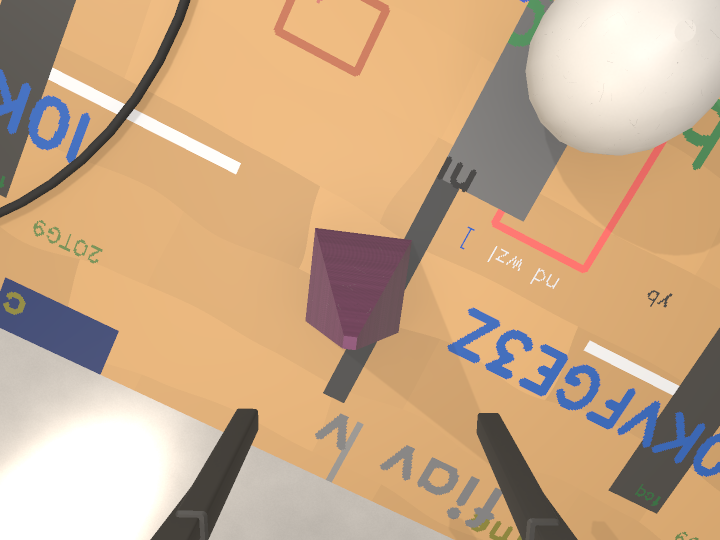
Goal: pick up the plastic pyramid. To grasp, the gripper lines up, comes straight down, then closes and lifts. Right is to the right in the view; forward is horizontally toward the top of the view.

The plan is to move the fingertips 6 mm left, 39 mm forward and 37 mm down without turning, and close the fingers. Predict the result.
The fingers miss it, and close on air.

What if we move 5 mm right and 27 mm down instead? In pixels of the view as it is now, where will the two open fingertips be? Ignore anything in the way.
[291, 380] and [473, 383]

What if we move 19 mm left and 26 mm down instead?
[220, 381] and [402, 384]

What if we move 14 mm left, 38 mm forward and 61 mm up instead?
[46, 387] and [488, 394]

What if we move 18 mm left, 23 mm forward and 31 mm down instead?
[225, 313] and [405, 315]

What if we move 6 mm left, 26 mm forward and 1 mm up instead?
[230, 332] and [458, 335]

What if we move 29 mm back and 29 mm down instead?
[281, 452] and [454, 455]

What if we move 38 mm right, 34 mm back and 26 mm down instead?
[388, 470] and [564, 474]
